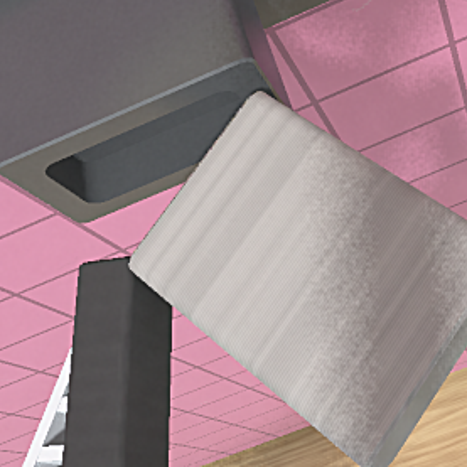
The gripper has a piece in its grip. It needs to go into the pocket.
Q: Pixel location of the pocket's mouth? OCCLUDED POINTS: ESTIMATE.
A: (157,151)
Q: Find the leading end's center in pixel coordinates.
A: (210,189)
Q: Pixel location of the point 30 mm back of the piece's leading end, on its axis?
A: (381,314)
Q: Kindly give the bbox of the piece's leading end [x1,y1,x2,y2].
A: [125, 88, 284, 283]
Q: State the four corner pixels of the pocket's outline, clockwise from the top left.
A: (37,169), (231,86), (267,133), (93,207)
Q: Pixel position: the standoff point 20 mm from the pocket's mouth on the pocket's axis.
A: (186,273)
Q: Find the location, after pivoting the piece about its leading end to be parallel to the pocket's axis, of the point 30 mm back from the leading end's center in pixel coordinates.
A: (269,399)
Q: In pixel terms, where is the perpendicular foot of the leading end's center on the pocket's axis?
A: (170,206)
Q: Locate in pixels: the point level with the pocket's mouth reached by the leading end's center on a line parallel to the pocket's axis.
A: (195,133)
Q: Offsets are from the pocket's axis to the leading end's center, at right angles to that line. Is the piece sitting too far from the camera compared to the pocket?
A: No
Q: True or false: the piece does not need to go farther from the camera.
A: False
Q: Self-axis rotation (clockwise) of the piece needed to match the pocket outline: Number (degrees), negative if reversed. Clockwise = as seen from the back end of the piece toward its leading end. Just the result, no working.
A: 1
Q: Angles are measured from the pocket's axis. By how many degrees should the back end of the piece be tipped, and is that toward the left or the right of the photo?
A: 33°, toward the left.
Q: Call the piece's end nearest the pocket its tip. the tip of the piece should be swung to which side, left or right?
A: right
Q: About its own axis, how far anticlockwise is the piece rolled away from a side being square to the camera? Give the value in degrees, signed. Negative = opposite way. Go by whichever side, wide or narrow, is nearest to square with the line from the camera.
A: -1
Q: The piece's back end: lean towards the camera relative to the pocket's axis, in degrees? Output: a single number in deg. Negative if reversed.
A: 7
